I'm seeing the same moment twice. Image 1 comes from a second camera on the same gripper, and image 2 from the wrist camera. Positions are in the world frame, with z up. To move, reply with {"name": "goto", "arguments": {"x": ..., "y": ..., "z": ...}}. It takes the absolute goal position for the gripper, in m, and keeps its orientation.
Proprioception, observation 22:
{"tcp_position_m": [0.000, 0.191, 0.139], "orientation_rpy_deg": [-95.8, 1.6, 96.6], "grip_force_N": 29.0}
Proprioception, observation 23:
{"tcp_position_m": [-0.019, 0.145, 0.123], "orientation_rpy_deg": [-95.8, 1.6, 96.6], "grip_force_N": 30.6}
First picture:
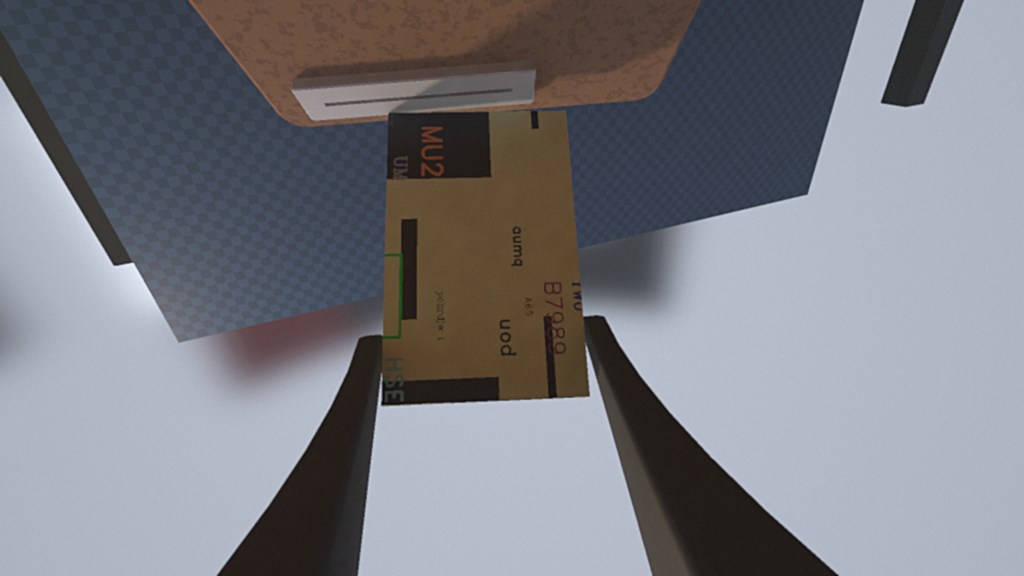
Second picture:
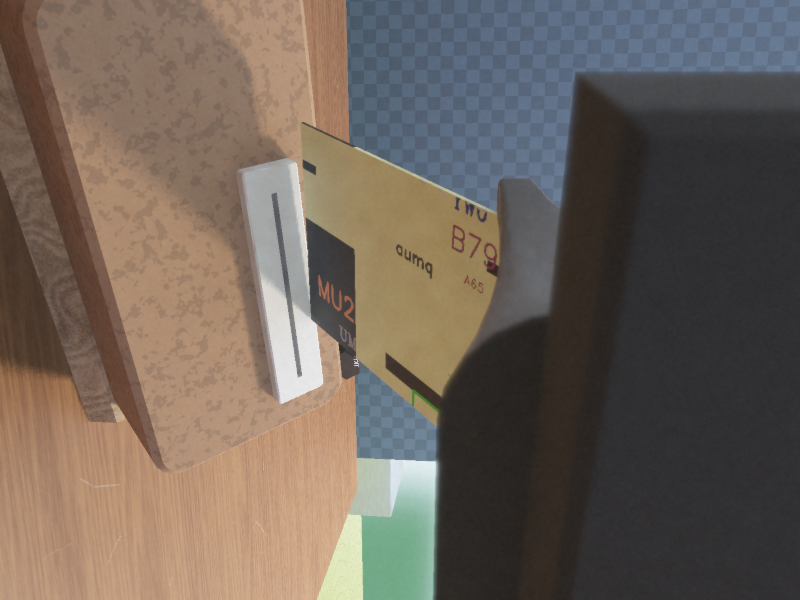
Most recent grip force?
30.6 N

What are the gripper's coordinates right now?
[-0.019, 0.145, 0.123]

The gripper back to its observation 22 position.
{"name": "goto", "arguments": {"x": 0.000, "y": 0.191, "z": 0.139}}
